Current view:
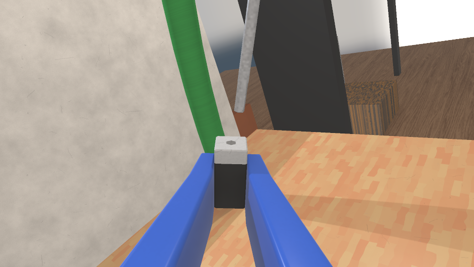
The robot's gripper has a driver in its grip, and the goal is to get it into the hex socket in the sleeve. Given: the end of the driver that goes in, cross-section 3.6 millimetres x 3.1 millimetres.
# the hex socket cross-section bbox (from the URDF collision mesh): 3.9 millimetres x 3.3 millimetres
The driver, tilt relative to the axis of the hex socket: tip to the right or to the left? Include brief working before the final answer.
Tip at [239, 111]
30 mm back along its center line: [251, 14]
If it were straight, that would be at [242, 14]
The difference has a component of 9.5 px to the right
At about 3.39 px/mm, that's 9.5 / 3.39 = 2.8 mm
Its tail end leans asin(2.8 / 30) = 5° that way, so its tip points to the left
Answer: Left

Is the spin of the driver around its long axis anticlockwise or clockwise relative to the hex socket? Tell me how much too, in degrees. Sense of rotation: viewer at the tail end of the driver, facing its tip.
Can't tell exactly from this view: somewhere between 36 degrees clockwise and 8 degrees anticlockwise. I'd look again from closer, or from another side.

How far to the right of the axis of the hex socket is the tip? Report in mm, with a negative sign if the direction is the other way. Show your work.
Tip at [239, 111], hex socket at [231, 142]
Gap along the axis ≈ 12.2 mm
Pushed straight in, it lands at [237, 144]
Its miss has a component of 6.8 px to the right
Scale that way ≈ 2.84 px/mm
Offset = 6.8 / 2.84 = 2.4 mm
Answer: 2.4
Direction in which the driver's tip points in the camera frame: [-0.12, 0.93, 0.36]
